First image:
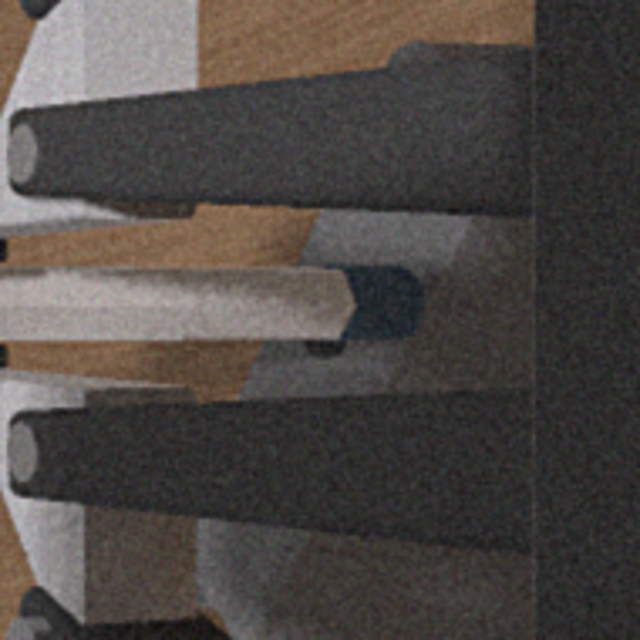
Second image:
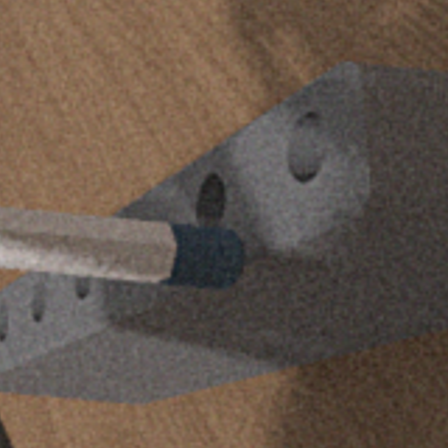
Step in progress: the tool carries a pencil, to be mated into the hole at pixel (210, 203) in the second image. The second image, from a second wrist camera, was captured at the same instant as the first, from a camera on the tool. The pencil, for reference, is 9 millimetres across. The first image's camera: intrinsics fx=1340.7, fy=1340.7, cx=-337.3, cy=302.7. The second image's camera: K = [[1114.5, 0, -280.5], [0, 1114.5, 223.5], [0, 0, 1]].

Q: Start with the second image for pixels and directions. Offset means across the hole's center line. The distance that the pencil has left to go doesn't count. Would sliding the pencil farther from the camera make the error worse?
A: No

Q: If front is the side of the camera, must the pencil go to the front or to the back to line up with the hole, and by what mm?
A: To the back, 14.9 mm.

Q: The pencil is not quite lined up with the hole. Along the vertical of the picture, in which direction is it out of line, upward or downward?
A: Downward

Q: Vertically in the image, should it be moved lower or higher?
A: Higher

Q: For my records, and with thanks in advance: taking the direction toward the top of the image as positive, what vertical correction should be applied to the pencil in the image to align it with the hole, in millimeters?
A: +8.2 mm
